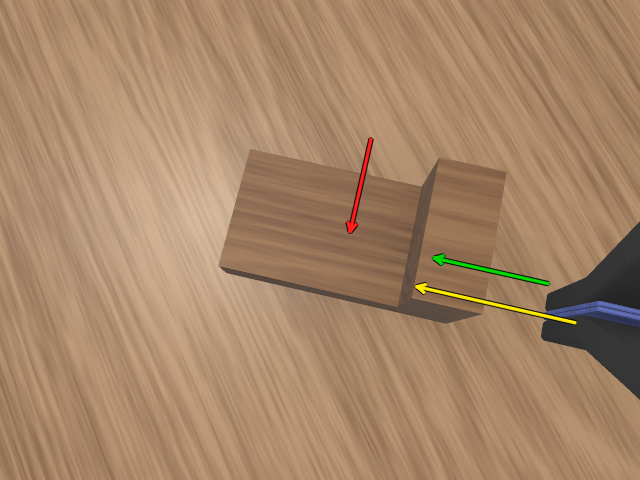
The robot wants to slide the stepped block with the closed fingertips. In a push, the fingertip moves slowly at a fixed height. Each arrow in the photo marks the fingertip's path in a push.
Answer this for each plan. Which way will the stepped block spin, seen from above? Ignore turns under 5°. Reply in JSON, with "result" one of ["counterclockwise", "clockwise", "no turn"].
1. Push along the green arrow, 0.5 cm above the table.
{"result": "no turn"}
